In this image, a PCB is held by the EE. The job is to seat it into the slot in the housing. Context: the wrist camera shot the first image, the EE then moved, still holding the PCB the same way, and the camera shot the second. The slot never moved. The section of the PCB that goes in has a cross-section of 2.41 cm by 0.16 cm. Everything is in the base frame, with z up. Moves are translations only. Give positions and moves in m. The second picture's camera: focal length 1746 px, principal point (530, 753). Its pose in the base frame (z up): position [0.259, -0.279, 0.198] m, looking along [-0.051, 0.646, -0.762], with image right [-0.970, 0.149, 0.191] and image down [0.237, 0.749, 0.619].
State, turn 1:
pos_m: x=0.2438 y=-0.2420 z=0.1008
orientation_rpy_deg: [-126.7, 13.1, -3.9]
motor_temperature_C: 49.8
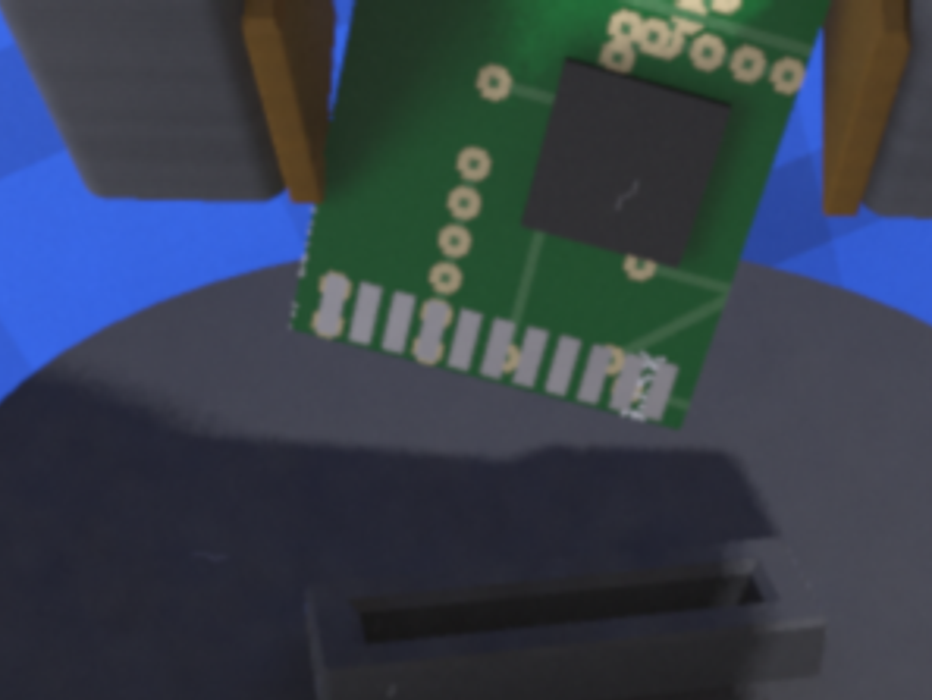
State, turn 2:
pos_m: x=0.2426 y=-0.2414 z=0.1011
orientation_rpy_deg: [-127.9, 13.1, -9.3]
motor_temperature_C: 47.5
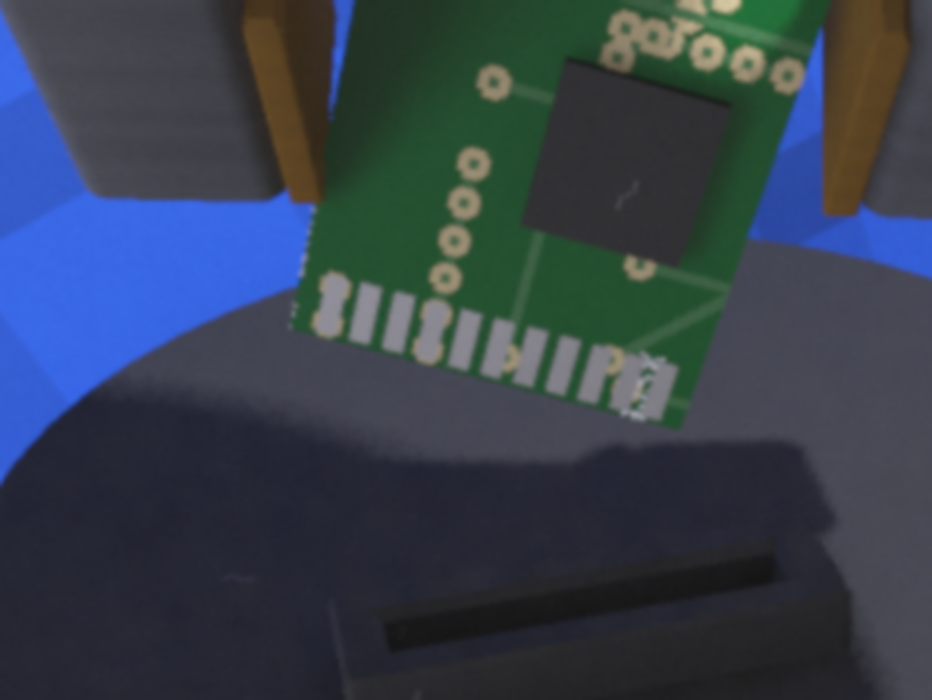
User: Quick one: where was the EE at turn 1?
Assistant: x=0.2438 y=-0.2420 z=0.1008
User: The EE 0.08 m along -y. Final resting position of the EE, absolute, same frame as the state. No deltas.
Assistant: x=0.2426 y=-0.3214 z=0.1011
